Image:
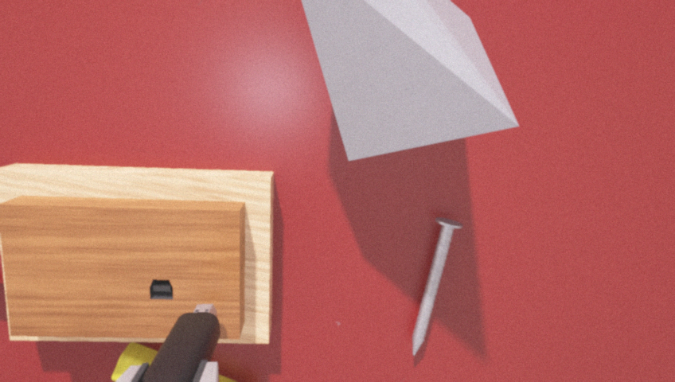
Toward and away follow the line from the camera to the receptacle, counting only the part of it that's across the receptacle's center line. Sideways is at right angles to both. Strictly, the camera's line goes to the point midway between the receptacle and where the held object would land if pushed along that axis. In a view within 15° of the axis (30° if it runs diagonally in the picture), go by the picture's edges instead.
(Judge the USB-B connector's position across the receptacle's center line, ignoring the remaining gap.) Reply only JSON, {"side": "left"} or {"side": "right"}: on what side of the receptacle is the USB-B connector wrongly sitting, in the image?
{"side": "right"}
